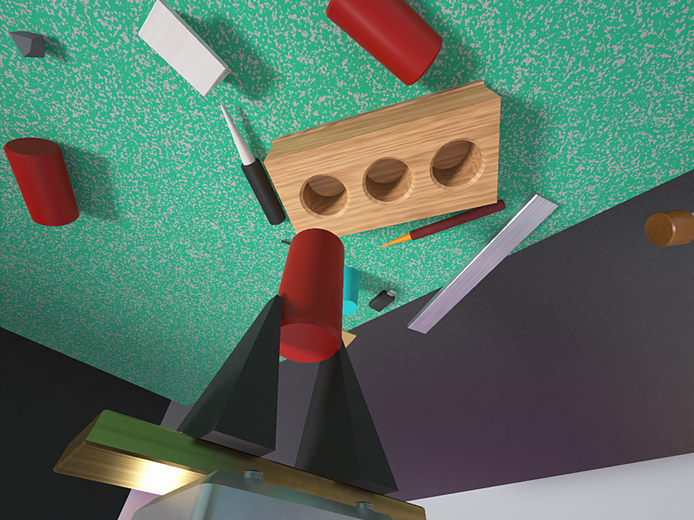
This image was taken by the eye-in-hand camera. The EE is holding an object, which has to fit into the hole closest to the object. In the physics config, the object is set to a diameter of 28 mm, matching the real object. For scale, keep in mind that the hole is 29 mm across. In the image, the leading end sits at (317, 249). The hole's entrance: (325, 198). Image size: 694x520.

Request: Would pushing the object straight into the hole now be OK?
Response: Yes. It's lined up and straight, so slide it straight in.
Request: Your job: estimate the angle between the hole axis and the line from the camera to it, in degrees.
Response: 29
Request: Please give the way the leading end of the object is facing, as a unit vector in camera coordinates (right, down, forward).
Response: [0.02, -0.65, 0.76]
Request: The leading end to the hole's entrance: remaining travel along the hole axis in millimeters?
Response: 52.8 mm
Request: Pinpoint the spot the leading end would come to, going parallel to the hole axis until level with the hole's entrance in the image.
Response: (324, 198)
